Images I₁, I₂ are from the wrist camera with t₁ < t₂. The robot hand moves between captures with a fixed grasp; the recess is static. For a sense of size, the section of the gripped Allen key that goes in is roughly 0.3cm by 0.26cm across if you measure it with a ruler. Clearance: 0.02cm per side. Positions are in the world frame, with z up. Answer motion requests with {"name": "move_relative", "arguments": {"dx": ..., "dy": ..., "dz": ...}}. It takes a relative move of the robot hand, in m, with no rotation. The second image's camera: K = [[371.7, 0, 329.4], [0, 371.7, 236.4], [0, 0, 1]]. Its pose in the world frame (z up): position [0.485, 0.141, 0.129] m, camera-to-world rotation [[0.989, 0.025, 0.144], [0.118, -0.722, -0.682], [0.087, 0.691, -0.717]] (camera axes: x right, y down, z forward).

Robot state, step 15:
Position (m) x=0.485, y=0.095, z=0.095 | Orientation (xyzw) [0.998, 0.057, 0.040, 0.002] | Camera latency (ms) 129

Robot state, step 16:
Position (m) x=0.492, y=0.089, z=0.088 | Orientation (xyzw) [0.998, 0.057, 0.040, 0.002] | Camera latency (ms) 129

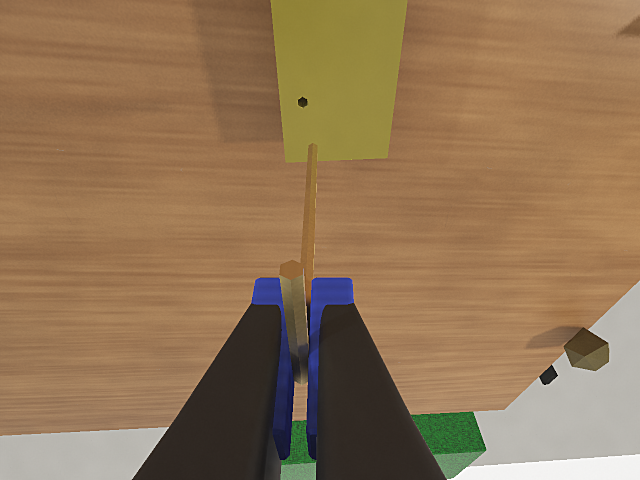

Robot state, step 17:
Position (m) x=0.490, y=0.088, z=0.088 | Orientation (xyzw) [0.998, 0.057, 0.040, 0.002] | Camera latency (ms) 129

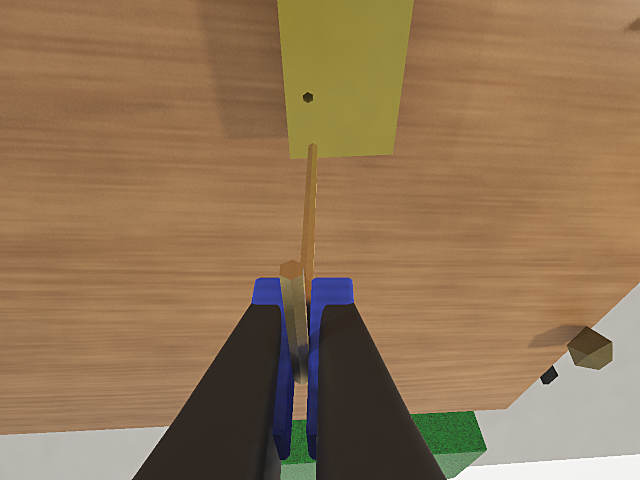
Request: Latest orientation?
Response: [0.998, 0.057, 0.040, 0.002]
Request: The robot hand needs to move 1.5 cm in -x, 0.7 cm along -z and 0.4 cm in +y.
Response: {"name": "move_relative", "arguments": {"dx": -0.015, "dy": 0.004, "dz": -0.007}}
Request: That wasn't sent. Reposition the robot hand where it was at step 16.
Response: {"name": "move_relative", "arguments": {"dx": 0.002, "dy": 0.001, "dz": 0.000}}
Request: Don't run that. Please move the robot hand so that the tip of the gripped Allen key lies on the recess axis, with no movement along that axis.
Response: {"name": "move_relative", "arguments": {"dx": -0.001, "dy": 0.007, "dz": 0.000}}
